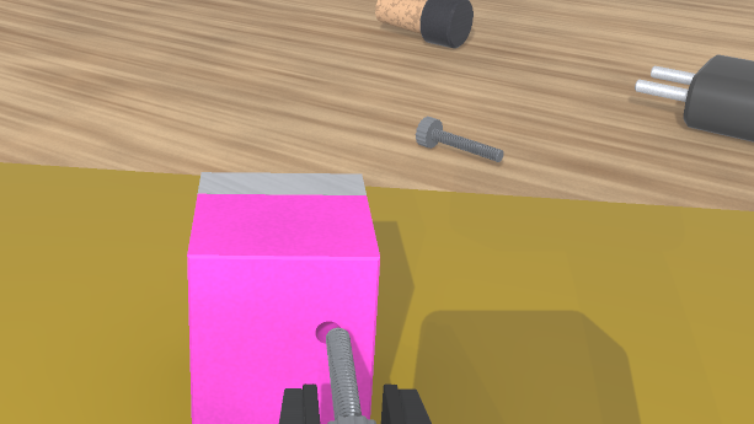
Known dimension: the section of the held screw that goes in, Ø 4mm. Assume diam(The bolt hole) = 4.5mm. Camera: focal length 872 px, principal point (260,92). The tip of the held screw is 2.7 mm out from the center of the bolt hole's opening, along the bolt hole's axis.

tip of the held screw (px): (337,337)
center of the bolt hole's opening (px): (328,332)
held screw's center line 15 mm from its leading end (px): (346,400)
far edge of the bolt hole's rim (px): (329,344)
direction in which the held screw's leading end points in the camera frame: [0.00, -0.35, 0.94]
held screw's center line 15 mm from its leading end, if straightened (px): (345,400)
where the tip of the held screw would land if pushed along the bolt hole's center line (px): (336,327)

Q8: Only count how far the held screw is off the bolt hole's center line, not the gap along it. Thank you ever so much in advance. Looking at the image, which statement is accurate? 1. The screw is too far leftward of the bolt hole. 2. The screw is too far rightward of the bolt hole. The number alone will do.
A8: 2

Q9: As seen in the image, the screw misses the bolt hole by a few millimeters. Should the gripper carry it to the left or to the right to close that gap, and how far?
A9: To the left, 1 mm

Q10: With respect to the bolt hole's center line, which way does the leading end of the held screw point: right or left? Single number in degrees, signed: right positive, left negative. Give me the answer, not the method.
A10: -1

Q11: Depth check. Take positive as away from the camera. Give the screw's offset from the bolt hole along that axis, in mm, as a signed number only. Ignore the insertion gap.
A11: -1

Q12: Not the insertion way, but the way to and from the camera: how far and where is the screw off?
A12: 1 mm too close to the camera

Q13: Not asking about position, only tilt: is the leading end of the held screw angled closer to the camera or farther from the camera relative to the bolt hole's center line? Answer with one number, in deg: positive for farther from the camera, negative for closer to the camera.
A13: 0
